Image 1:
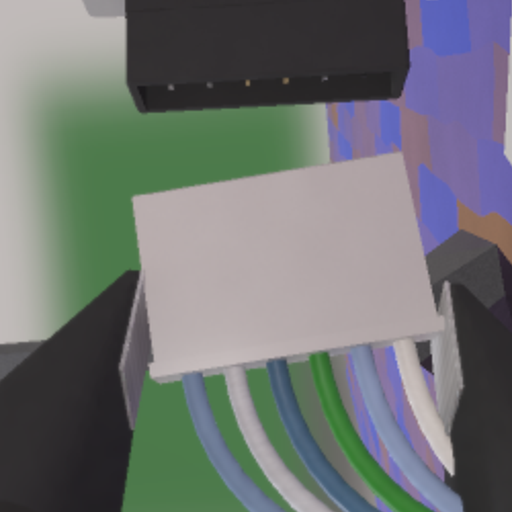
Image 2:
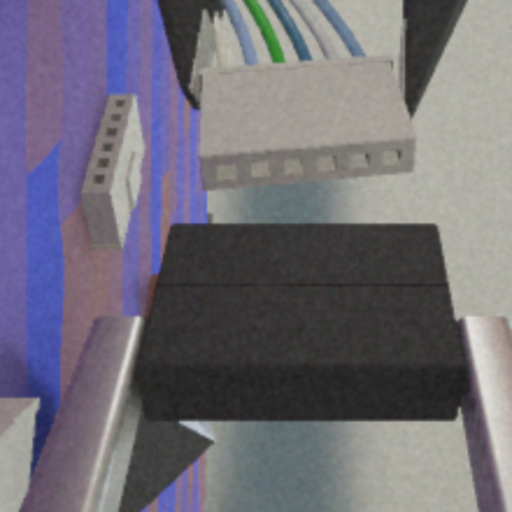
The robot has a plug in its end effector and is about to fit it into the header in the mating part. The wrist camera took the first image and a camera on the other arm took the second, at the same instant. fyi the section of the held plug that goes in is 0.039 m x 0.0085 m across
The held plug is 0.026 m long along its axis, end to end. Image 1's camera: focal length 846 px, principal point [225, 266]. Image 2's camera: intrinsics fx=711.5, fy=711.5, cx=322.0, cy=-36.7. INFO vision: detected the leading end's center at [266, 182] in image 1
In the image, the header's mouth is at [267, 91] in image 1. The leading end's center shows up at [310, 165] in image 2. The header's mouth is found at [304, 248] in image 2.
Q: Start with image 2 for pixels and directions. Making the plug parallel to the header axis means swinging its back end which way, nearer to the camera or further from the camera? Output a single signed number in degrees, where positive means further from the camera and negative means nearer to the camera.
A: 0

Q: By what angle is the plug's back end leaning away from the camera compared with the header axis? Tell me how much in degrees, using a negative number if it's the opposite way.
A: 0

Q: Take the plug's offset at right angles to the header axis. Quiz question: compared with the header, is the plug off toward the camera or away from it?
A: Toward it

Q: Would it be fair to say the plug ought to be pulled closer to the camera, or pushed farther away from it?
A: pushed

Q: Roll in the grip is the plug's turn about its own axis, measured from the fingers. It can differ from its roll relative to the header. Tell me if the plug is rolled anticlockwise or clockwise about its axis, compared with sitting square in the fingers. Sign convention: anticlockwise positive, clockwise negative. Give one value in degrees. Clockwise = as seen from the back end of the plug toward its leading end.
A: 0

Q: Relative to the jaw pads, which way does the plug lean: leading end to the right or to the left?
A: Right
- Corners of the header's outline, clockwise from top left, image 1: [136, 86], [399, 71], [391, 96], [146, 110]
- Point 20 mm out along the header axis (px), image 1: [272, 214]
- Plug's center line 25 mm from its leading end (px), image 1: [295, 349]
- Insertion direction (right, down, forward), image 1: [-0.03, -0.97, 0.23]
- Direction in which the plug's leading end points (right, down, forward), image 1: [-0.15, -0.96, 0.23]
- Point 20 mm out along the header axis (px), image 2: [307, 162]
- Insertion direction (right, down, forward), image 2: [0.00, 0.45, -0.89]
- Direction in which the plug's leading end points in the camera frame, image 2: [0.12, 0.45, -0.89]
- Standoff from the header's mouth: 16 mm
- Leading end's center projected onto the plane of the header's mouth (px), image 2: [308, 235]
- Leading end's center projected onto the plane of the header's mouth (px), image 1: [262, 83]
